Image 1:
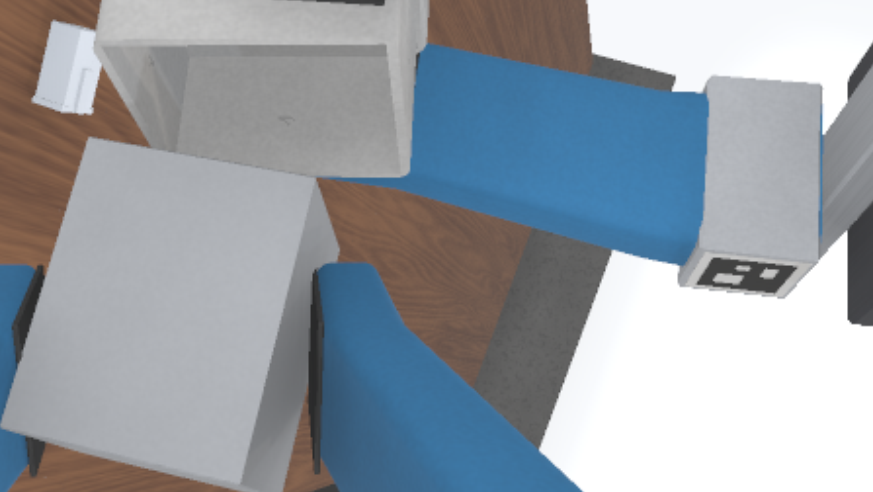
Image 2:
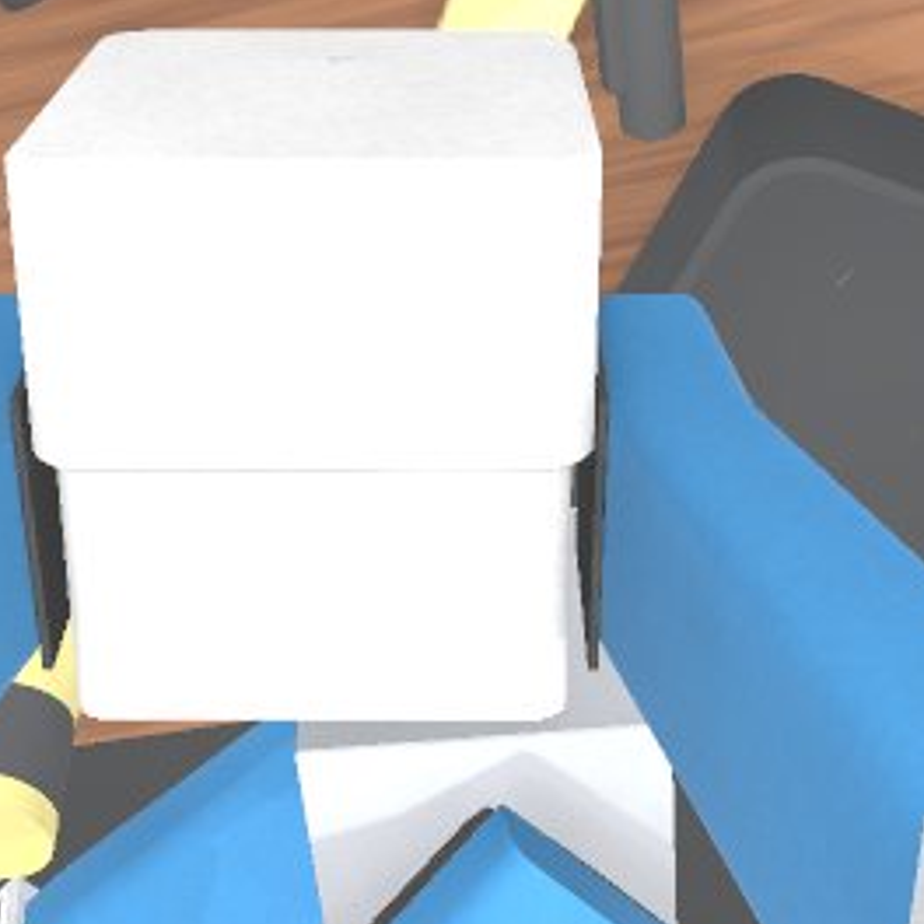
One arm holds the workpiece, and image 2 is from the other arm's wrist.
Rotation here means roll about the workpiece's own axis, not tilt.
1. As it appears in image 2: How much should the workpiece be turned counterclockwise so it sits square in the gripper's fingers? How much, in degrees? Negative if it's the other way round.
10
